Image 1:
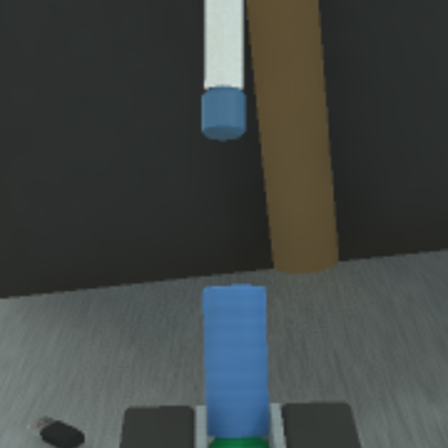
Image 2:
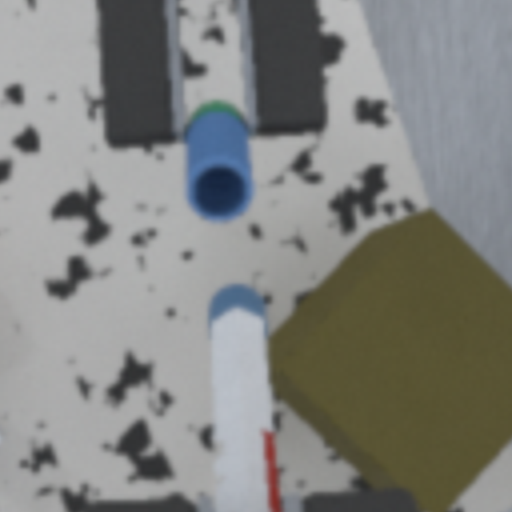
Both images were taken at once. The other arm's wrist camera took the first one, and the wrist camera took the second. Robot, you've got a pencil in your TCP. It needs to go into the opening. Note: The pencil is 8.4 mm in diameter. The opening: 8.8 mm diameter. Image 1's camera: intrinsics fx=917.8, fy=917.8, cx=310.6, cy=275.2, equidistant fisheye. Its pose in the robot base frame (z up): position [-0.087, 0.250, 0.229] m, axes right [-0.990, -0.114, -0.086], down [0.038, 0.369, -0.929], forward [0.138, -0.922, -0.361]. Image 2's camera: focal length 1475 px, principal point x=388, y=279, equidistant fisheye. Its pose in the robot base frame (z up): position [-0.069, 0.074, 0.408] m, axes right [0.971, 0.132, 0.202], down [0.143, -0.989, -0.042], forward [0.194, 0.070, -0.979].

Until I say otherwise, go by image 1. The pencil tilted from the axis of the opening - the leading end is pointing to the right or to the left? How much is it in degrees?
Left, 0.4°
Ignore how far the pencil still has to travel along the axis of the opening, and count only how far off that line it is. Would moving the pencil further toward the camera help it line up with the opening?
Yes
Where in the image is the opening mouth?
x=234, y=287
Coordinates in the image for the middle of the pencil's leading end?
x=223, y=136
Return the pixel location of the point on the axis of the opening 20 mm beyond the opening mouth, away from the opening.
x=232, y=177
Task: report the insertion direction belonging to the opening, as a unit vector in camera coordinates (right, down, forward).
[0.03, 1.00, -0.08]
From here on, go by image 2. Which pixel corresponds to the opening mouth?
x=219, y=191
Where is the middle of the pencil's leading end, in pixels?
x=237, y=307
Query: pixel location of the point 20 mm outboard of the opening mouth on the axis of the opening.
x=222, y=237
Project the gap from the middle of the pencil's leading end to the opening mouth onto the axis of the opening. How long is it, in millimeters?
29.6 mm
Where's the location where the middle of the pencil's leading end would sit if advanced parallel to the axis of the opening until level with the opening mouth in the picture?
x=231, y=232
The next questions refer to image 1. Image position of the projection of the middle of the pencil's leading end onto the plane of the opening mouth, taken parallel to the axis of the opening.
x=225, y=290
